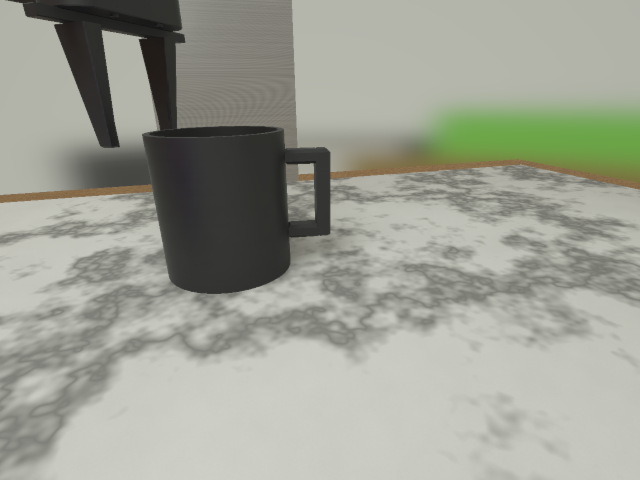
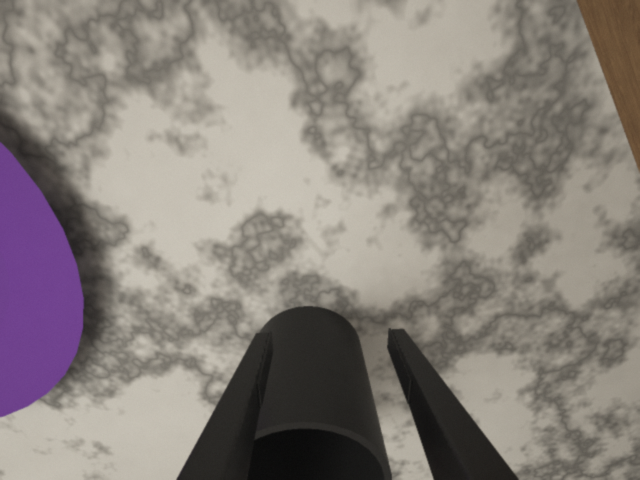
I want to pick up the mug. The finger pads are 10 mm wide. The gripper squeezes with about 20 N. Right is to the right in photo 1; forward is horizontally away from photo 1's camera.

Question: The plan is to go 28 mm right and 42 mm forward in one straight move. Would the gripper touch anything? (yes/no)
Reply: no
